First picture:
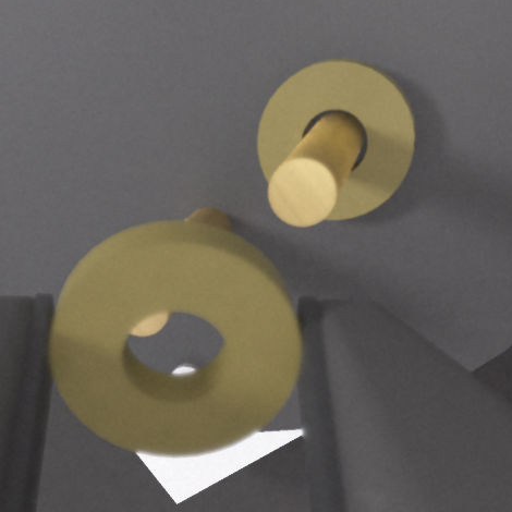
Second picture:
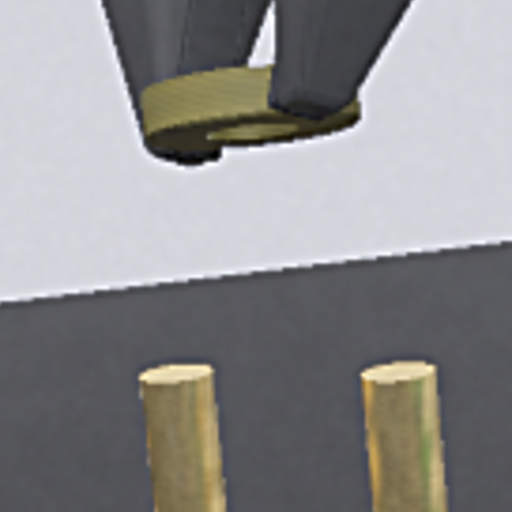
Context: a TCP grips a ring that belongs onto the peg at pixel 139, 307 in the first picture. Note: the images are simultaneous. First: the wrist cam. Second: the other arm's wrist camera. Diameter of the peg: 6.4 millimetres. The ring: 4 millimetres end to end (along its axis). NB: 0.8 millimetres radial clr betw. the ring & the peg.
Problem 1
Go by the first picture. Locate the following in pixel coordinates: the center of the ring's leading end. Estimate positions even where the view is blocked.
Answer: (175, 330)
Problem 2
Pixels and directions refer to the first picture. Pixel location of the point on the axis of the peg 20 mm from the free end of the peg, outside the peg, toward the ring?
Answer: (68, 385)
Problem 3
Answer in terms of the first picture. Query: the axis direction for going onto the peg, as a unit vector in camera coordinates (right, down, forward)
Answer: [0.27, -0.40, 0.87]
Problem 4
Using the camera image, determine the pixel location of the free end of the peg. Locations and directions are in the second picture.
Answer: (398, 372)
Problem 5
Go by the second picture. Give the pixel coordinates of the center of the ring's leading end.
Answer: (253, 132)
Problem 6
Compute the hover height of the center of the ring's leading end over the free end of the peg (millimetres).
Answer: 21.1
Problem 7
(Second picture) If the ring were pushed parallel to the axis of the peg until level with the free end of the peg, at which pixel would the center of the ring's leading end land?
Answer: (277, 369)
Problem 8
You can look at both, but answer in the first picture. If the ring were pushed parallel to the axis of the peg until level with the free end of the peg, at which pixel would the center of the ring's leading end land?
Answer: (232, 255)
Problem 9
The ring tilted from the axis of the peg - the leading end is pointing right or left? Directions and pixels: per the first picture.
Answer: left
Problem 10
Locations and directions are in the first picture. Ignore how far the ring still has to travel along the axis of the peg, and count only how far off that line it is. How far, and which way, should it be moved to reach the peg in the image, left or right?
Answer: 9.8 mm left
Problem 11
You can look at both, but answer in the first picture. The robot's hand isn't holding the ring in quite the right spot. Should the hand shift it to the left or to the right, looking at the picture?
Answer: It should shift it to the left.
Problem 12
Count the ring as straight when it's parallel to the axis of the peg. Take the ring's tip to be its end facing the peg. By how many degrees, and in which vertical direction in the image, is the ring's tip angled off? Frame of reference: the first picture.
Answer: 8.2° up
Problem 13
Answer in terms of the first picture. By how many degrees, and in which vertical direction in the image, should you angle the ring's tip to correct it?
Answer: 8.2° down
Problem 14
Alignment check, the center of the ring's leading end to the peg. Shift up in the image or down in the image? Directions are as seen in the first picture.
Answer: down
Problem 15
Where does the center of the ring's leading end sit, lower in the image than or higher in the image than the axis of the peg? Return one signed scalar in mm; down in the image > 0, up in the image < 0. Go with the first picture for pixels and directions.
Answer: -6.5
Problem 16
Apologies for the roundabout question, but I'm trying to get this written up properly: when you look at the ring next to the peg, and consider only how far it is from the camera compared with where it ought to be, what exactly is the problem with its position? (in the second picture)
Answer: It's too far from the camera
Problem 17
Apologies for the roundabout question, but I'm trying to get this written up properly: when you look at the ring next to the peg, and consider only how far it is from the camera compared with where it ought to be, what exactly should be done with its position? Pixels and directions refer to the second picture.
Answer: Move it closer to the camera
